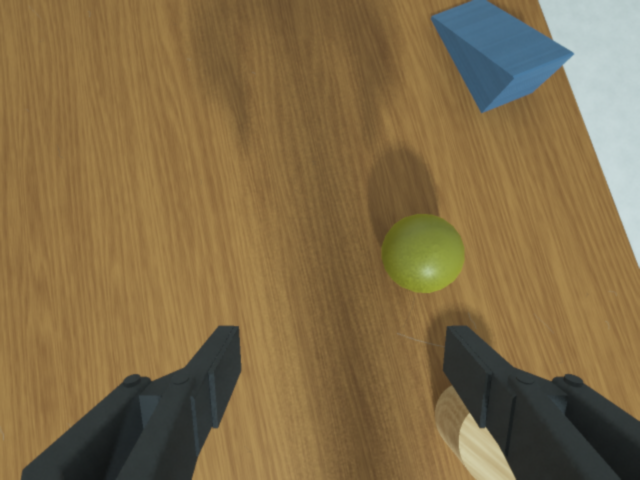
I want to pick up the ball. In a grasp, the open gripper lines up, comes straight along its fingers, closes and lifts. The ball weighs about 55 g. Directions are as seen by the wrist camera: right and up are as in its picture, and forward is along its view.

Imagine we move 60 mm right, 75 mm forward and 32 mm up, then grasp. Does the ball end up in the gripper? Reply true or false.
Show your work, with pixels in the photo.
Open fingertips: (355, 263) and (486, 263)
Their height above the table: 33 mm
Way in: clear.
The fingers overlap it by 21 mm from their tips.
Width at the pads: 53 mm
Once gripped, the pads press on it about 10° from head-on.
Weight: about 55 g
Center of mass: (421, 253)
The pads can hold that.
Answer: true

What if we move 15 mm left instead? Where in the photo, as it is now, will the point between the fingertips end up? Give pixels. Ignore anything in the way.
(309, 348)
